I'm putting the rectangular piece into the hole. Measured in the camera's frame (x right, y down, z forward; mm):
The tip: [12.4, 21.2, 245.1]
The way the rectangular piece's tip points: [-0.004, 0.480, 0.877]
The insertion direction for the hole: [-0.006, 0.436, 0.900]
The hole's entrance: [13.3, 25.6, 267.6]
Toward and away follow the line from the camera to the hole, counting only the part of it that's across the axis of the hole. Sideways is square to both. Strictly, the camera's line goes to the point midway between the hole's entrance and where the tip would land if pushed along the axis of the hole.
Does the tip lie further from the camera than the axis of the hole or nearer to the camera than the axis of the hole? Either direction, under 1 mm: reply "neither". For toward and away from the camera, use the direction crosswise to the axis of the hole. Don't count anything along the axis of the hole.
Nearer

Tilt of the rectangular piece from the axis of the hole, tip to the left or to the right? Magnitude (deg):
1° right

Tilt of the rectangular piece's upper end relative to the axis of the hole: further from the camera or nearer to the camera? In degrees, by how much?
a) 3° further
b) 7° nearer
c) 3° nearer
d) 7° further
a
